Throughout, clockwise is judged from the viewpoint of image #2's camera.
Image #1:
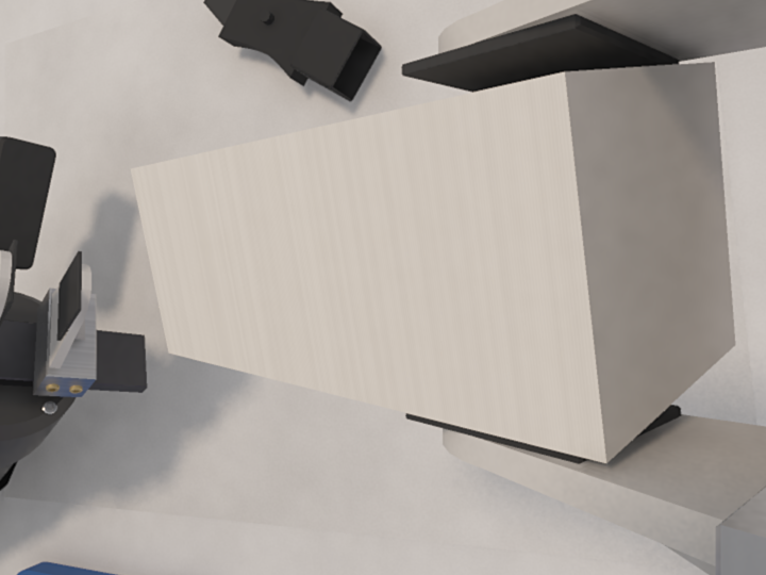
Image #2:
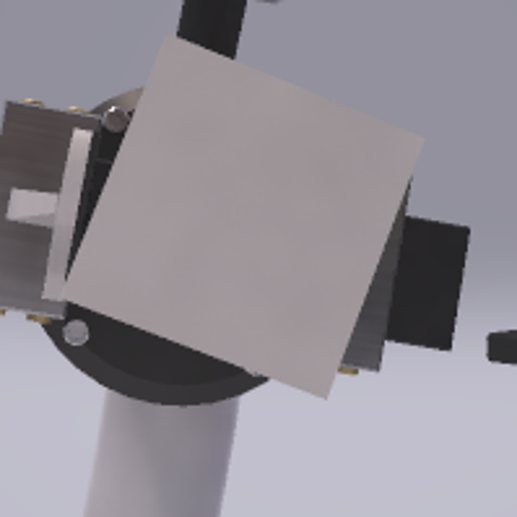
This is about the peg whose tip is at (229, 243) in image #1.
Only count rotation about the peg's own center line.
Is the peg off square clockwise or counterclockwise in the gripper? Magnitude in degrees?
Clockwise, 11.3 degrees

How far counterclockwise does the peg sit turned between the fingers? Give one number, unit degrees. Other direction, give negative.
-11.3
